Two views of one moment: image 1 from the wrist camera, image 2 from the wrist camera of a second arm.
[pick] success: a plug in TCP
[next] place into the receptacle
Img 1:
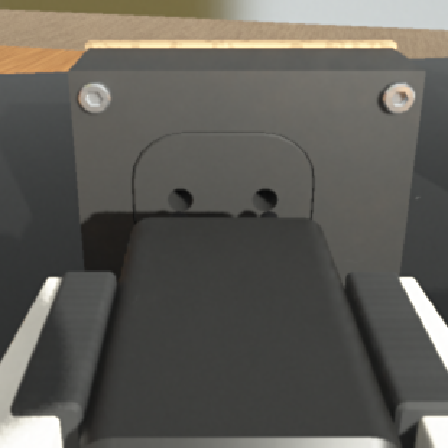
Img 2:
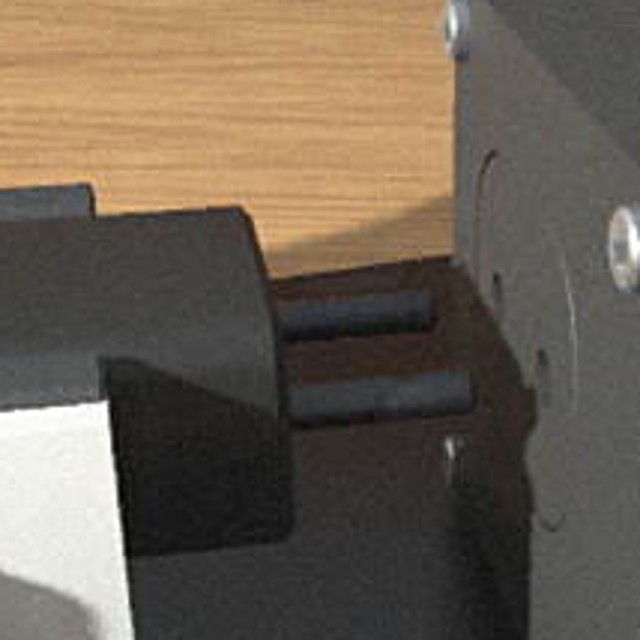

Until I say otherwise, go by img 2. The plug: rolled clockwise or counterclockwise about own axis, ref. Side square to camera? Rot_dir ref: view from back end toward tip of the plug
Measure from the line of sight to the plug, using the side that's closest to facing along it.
Clockwise
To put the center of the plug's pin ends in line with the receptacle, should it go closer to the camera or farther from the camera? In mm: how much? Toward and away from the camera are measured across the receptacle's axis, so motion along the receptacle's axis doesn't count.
0 mm
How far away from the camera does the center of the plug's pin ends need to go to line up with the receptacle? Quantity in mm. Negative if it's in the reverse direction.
0
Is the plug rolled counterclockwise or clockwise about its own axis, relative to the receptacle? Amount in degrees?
0°
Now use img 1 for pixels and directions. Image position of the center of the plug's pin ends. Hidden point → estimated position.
(223, 219)
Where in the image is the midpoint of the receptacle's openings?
(222, 199)
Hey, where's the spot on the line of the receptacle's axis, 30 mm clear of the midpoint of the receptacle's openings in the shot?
(227, 285)
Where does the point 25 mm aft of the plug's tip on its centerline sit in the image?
(227, 296)
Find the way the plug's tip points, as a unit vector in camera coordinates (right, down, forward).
[0.00, -0.31, 0.95]
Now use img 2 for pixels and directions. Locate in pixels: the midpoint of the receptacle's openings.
(519, 337)
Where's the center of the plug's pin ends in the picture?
(451, 348)
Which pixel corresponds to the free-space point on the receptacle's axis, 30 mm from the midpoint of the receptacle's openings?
(225, 363)
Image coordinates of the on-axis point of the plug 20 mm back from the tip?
(254, 366)
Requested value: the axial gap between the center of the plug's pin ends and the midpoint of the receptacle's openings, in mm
7
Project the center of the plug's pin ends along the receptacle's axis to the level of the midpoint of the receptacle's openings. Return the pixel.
(519, 342)
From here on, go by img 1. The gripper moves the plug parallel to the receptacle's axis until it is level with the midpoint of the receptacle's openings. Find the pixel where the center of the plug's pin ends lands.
(222, 202)
